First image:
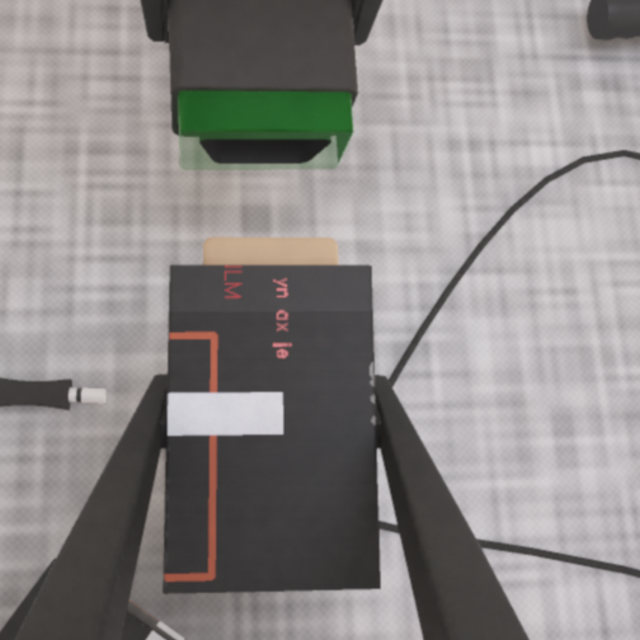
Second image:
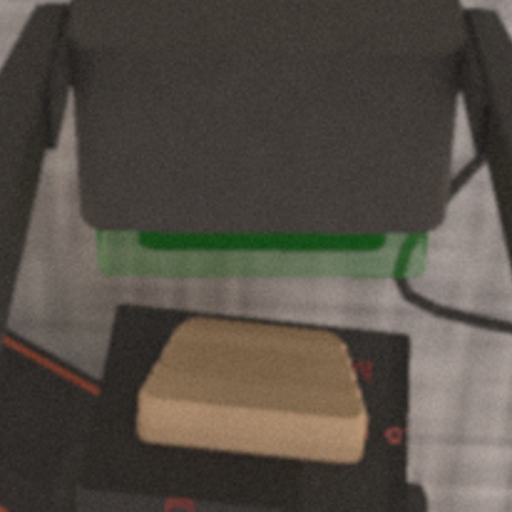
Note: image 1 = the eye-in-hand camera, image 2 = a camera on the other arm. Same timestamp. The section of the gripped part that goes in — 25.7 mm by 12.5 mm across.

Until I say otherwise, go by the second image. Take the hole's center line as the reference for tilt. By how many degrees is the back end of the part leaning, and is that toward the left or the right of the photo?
3°, toward the left.
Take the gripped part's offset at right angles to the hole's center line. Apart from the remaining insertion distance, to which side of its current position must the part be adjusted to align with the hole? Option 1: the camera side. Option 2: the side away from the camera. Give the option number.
2
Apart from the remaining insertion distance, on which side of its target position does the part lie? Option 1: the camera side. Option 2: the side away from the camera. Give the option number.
1
